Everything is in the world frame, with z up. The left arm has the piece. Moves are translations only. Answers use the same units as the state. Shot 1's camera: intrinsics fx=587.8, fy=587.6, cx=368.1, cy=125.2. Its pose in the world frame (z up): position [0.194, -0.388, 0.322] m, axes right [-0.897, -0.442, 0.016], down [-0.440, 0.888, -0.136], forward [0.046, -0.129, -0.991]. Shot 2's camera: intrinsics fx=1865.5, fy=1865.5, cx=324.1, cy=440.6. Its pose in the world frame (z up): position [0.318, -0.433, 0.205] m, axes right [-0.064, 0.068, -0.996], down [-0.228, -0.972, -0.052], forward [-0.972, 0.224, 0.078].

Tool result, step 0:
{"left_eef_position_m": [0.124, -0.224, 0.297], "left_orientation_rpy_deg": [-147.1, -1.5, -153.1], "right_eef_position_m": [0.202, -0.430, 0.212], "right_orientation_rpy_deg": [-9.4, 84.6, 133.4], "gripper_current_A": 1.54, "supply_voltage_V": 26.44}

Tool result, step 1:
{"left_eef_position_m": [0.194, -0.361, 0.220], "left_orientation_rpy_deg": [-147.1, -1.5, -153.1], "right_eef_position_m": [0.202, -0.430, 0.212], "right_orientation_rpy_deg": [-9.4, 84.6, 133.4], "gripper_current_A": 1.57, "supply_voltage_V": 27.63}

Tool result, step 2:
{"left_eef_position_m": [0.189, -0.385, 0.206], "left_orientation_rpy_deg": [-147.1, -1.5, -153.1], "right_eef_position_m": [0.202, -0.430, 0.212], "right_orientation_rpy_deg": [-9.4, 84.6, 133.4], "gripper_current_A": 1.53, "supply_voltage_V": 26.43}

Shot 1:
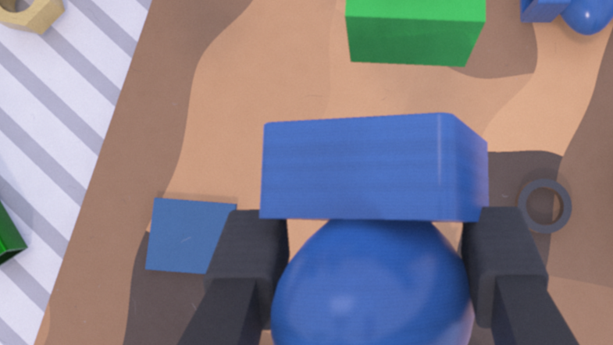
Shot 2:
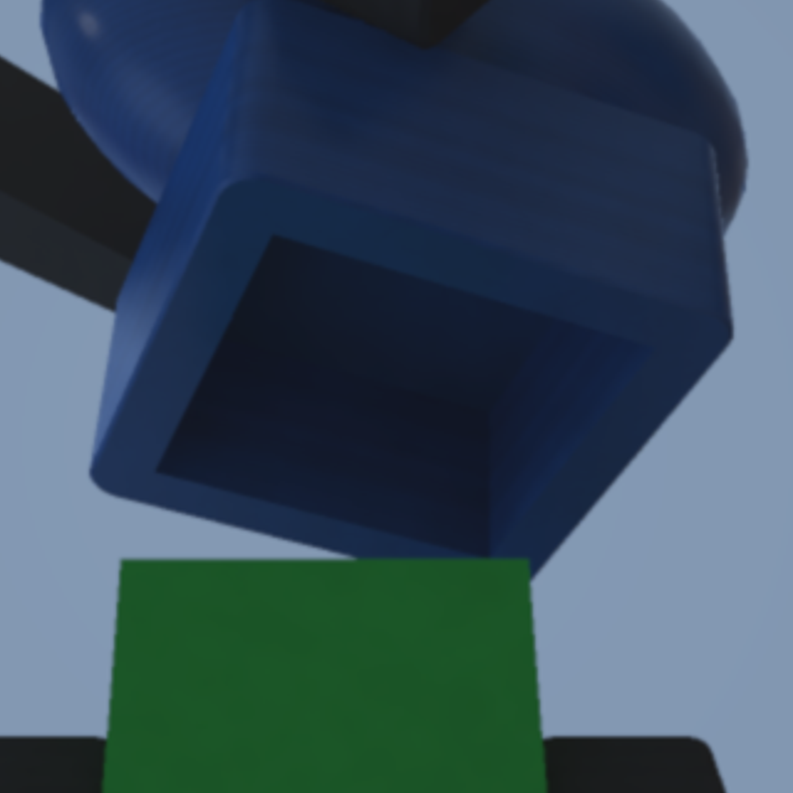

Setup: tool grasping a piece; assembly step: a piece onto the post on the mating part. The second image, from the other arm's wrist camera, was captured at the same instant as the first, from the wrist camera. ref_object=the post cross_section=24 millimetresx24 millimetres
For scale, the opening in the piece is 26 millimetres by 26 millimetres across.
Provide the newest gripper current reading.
1.53 A

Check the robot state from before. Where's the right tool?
[0.202, -0.430, 0.212]
